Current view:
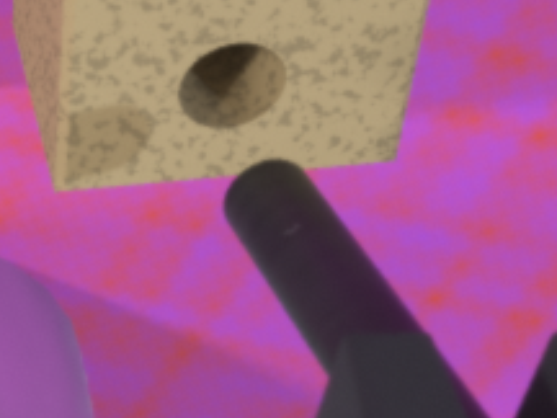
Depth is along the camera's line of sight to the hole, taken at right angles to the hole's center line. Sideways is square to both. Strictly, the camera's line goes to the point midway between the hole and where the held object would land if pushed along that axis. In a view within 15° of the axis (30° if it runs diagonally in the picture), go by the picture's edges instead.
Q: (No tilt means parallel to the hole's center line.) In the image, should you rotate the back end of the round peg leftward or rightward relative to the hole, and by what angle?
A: Leftward, 8°
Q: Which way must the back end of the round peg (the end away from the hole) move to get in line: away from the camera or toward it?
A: Away from the camera
